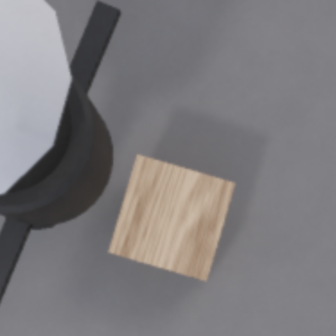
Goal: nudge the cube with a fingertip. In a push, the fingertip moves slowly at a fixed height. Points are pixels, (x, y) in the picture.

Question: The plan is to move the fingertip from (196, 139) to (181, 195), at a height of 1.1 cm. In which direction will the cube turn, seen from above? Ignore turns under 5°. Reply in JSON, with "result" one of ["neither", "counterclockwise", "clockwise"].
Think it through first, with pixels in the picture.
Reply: In the picture, it goes mostly down.
The center of mass is at (174, 221).
The push's line passes through the center of mass.
Pushing down, through the center of mass, slides it with almost no turn.
Answer: {"result": "neither"}
